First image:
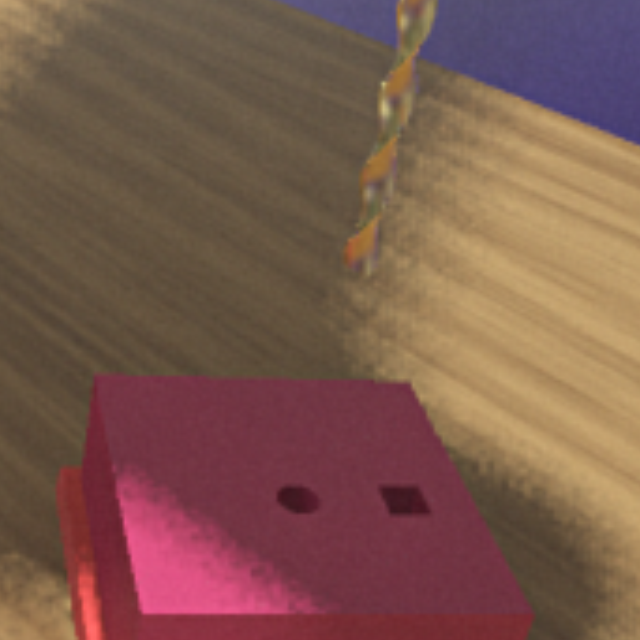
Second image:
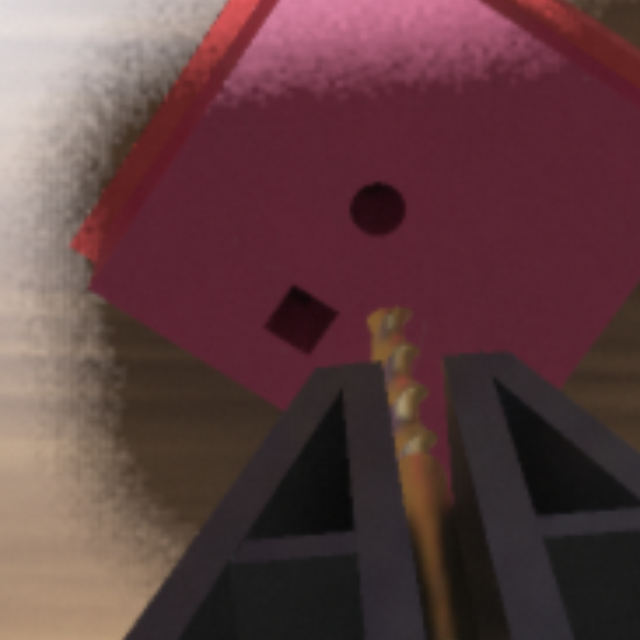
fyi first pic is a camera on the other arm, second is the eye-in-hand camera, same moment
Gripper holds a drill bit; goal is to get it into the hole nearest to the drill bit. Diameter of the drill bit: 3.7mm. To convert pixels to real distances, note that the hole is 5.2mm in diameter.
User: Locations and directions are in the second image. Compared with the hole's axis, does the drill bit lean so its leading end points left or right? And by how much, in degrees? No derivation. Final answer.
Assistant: 0°

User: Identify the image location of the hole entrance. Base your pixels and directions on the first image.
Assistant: (298, 499)

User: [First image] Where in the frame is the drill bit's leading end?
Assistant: (357, 267)

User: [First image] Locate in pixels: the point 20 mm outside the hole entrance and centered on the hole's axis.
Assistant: (330, 358)

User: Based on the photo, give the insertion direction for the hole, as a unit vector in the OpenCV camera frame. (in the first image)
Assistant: [-0.09, 0.87, 0.49]

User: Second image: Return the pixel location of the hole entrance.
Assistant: (377, 209)

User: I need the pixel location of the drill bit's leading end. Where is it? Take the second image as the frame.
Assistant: (390, 317)

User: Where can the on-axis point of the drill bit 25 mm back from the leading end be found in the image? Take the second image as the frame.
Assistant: (408, 428)

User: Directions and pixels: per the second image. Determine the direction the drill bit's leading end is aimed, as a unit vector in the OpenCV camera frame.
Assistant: [-0.01, -0.28, 0.96]

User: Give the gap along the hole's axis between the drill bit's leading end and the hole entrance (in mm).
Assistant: 32

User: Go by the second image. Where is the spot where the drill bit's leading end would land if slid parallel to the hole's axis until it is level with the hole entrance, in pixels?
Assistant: (372, 212)

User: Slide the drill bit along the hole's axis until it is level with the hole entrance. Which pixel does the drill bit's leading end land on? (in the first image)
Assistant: (303, 500)
